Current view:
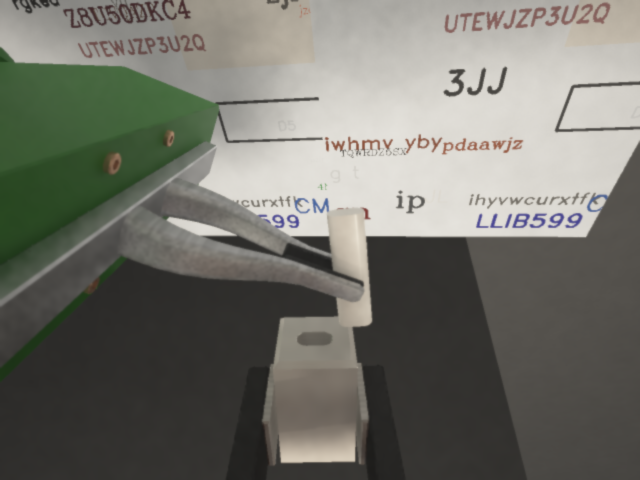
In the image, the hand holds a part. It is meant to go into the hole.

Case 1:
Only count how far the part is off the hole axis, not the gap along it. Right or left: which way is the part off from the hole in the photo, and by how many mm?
Right, 13.3 mm

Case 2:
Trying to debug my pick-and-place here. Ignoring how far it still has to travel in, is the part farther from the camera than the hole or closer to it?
Farther

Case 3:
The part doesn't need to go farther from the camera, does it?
No, it doesn't.

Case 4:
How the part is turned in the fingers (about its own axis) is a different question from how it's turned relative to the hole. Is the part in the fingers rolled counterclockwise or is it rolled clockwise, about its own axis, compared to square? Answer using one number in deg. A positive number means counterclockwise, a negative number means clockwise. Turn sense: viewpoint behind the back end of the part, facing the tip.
-3

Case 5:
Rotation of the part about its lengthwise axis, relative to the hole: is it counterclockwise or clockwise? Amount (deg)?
3° clockwise

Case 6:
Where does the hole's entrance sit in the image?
[314, 338]

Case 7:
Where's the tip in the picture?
[355, 321]

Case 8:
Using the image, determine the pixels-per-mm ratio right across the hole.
3.1

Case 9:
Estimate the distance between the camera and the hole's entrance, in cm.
12.4 cm

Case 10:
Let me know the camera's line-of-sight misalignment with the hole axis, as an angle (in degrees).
51

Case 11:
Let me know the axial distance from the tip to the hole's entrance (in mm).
4.8

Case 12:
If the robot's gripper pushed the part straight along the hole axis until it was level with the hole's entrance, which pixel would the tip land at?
[355, 333]
